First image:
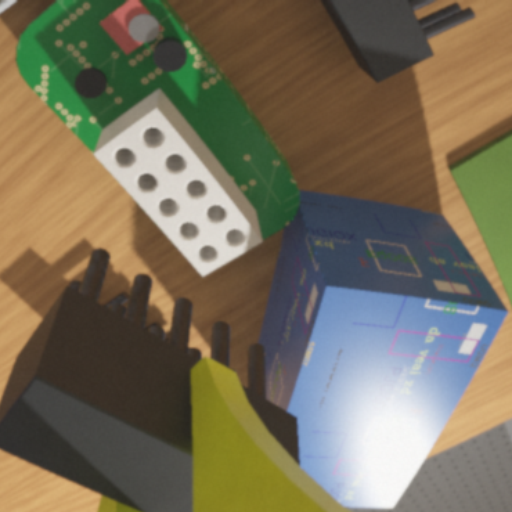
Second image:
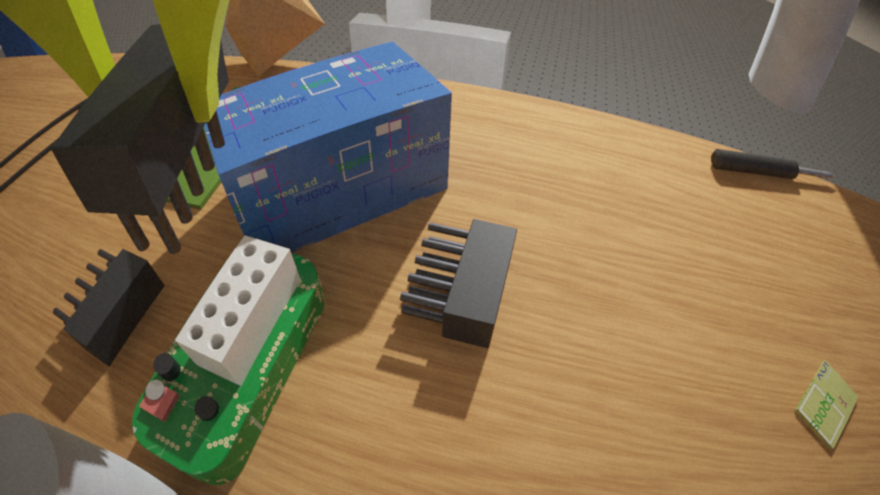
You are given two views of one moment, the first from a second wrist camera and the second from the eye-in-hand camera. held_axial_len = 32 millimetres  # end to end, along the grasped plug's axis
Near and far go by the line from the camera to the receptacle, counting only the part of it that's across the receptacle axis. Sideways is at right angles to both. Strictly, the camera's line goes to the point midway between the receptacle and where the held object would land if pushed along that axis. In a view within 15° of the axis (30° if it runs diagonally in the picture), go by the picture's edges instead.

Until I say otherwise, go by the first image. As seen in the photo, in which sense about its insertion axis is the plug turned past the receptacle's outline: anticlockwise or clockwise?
anticlockwise

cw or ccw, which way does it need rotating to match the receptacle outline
cw

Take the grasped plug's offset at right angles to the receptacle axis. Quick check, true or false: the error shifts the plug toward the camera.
False

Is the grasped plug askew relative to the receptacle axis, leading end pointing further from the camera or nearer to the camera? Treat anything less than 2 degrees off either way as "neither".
nearer

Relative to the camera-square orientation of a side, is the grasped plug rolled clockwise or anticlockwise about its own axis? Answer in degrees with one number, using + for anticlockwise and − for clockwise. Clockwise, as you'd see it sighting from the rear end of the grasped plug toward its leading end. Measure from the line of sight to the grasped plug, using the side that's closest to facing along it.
-29
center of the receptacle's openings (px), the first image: [181, 198]
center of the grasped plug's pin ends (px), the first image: [169, 318]
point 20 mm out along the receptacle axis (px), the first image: [181, 241]
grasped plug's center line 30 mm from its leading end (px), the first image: [148, 465]
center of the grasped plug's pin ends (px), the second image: [182, 190]
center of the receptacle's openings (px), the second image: [232, 293]
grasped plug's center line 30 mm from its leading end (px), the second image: [142, 82]
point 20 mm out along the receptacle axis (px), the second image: [209, 252]
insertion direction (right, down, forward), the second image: [-0.02, 0.63, 0.77]
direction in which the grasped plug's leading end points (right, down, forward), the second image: [-0.10, 0.60, 0.79]
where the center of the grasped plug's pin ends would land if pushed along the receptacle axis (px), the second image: [238, 296]
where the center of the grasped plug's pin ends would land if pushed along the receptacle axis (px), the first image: [173, 202]

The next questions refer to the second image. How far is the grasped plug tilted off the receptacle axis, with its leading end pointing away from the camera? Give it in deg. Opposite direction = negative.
4

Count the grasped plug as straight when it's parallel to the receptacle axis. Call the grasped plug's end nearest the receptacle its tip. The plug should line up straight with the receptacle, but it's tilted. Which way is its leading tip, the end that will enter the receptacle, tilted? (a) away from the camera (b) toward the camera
a
